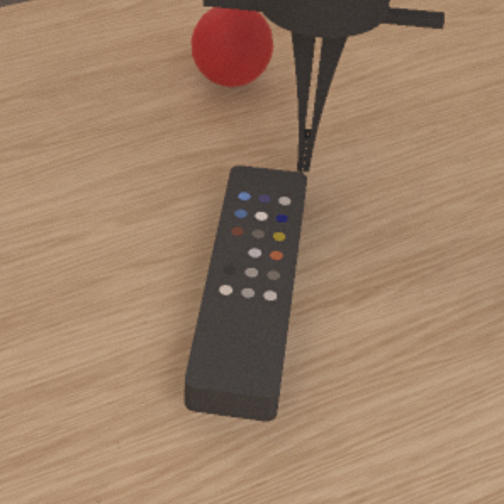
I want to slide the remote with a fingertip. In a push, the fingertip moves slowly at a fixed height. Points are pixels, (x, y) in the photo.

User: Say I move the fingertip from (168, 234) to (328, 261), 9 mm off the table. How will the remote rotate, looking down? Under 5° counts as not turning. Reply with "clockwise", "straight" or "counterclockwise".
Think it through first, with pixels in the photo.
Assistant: In the photo, it goes mostly right.
The center of mass is at (251, 280).
The push's line passes above the center of mass.
Pushing right, above the center of mass, turns it clockwise.
Answer: clockwise
